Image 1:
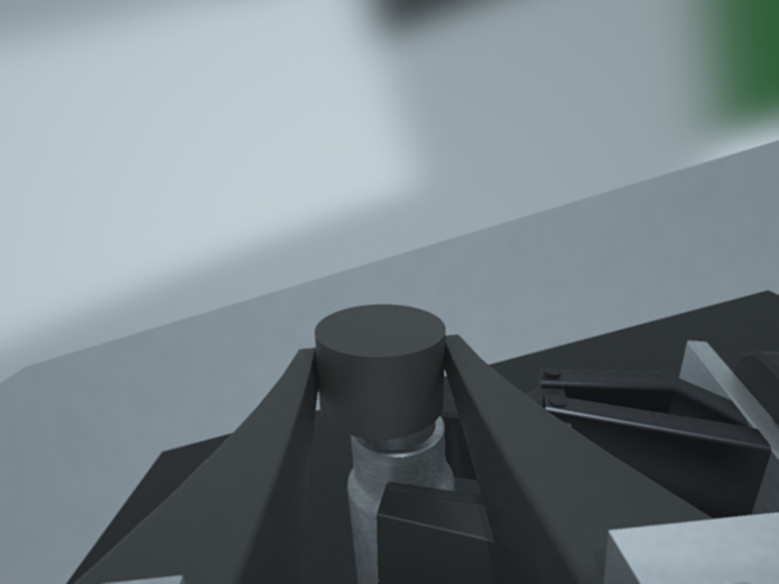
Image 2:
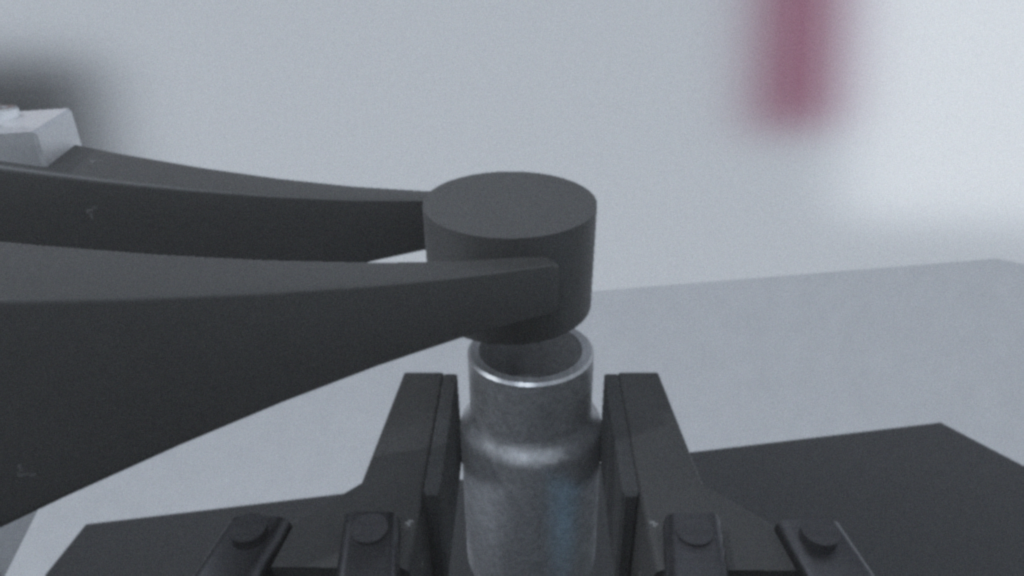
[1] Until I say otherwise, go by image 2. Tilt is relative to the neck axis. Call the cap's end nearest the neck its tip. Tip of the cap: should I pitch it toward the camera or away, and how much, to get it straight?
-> Toward, 3°

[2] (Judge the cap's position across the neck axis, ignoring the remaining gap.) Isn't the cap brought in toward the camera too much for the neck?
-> No

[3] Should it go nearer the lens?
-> Yes

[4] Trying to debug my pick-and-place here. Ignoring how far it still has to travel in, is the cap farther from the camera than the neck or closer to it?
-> Farther

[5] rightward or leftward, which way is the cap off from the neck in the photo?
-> leftward
